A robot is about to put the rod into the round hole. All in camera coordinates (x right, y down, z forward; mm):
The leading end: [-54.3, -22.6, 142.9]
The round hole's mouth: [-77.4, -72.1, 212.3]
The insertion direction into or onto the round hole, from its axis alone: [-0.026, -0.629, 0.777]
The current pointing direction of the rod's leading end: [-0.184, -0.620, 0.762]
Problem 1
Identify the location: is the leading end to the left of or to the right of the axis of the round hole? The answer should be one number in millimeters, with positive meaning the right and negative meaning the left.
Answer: +20.8

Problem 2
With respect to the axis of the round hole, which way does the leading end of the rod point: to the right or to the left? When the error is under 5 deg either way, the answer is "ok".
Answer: left

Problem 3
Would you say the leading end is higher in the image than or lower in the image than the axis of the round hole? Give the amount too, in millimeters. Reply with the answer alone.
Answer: higher, 5.3 mm
